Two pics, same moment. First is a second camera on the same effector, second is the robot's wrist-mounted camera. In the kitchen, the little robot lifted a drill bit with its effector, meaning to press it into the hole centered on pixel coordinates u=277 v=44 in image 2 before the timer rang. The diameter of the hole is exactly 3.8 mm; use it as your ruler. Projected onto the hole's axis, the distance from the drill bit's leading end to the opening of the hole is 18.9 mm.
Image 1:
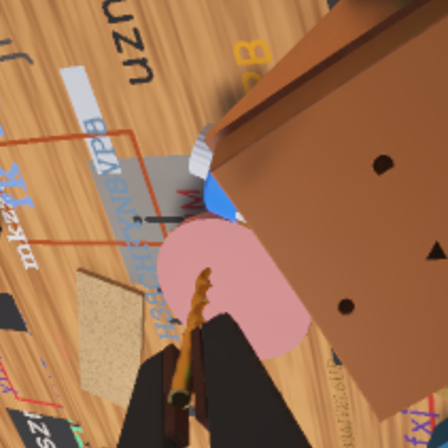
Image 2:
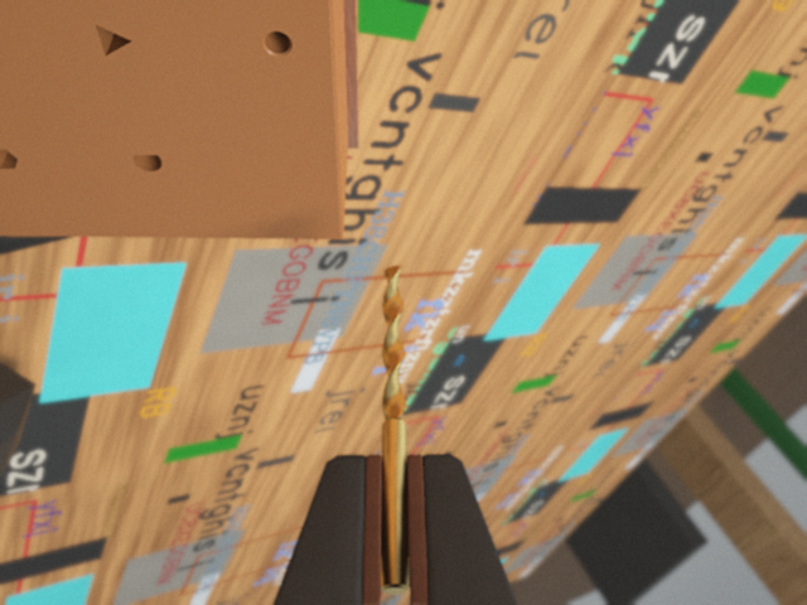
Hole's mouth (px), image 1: (346, 306)
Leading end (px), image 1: (206, 274)
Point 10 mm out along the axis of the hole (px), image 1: (350, 324)
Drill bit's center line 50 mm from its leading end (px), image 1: (181, 394)
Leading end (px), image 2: (393, 269)
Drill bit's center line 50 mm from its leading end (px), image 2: (395, 576)
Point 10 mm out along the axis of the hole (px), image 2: (271, 85)
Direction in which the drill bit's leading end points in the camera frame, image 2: [-0.01, -0.78, 0.62]
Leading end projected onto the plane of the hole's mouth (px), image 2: (392, 188)
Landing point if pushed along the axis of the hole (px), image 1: (212, 244)
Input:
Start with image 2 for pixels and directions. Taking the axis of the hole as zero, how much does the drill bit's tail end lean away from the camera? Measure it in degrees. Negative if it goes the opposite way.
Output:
0
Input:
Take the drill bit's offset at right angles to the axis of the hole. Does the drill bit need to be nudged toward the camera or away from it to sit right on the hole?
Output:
Toward it
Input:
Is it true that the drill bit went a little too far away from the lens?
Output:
Yes
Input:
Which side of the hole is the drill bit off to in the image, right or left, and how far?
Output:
Right, 20.0 mm
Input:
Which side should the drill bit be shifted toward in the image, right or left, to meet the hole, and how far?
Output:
Left, 20.0 mm
